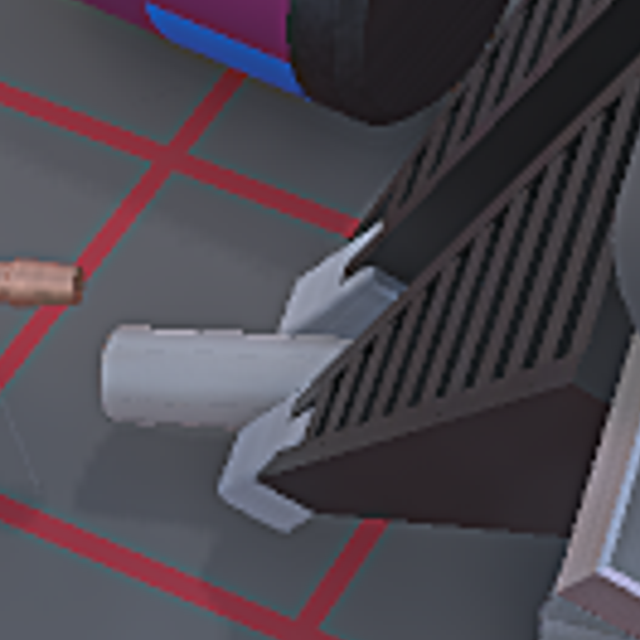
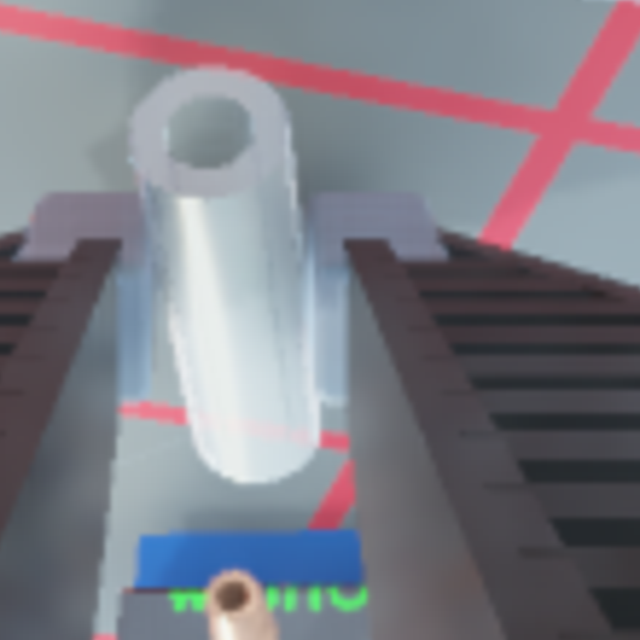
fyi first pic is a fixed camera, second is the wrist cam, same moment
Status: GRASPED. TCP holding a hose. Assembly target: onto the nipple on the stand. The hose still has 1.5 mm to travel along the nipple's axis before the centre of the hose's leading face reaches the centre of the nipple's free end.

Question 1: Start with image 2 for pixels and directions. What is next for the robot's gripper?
Tilt the hose's tail end 2 degrees left and 4 degrees to the far side, pivoting on its leading end. Move the hose 4.7 mm left and 11.1 mm to the near side. Then push it straight on.
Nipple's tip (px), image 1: (78, 285)
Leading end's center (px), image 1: (116, 374)
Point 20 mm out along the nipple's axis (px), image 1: (293, 294)
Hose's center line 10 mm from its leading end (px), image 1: (217, 379)
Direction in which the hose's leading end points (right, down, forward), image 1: [-0.99, -0.03, 0.15]
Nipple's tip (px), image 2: (232, 596)
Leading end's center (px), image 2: (257, 426)
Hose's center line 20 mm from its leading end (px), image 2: (232, 277)
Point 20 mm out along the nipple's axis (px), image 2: (185, 444)
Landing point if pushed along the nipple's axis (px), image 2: (260, 436)
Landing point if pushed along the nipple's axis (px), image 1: (100, 373)
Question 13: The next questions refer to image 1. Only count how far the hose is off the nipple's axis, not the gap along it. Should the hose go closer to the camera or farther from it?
Closer
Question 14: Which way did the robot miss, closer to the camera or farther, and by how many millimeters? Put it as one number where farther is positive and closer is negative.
+8.9 mm
